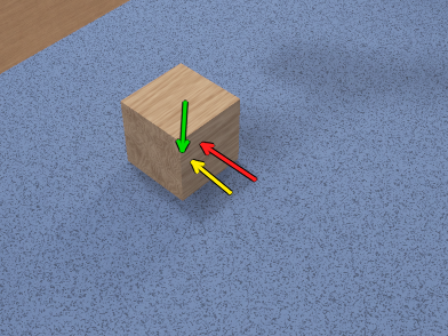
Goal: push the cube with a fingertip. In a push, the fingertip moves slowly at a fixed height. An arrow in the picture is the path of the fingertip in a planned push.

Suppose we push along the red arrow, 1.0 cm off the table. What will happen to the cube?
It slides, and turns counterclockwise by about 35° (seen from above).

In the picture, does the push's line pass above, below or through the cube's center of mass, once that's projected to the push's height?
Above it

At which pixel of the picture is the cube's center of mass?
(181, 131)

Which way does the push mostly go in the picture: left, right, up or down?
left
